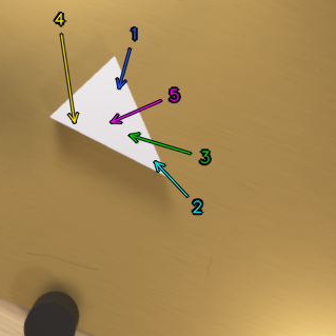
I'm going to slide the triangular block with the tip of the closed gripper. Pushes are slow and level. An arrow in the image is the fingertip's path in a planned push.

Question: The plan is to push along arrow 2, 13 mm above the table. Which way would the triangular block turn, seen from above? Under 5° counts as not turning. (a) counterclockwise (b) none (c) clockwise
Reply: b
